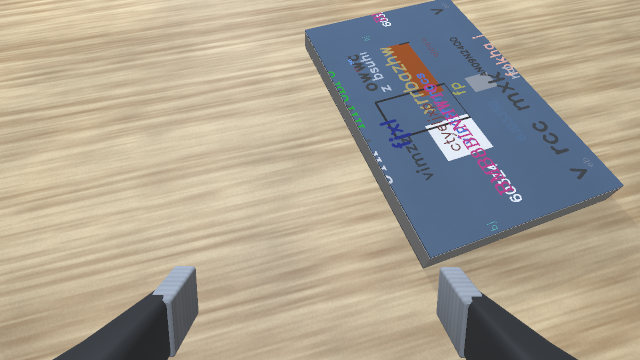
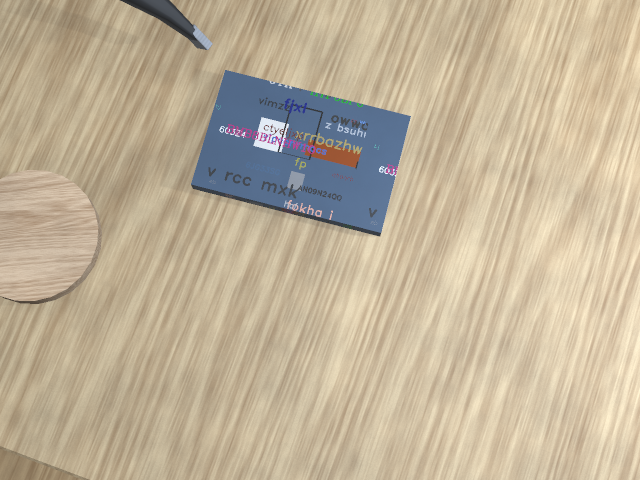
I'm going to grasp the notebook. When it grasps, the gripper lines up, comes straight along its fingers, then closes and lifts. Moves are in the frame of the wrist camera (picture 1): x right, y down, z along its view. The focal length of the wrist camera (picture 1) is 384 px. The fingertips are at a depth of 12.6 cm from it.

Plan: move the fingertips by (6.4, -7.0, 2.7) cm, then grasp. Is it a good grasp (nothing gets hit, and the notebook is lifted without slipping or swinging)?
No

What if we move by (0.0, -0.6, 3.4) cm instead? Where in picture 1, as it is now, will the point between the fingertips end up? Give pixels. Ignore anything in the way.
(318, 253)

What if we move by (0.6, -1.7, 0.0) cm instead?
(336, 239)

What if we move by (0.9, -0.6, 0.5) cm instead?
(343, 270)

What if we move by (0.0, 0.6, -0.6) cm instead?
(317, 314)

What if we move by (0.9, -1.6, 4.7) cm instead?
(337, 225)
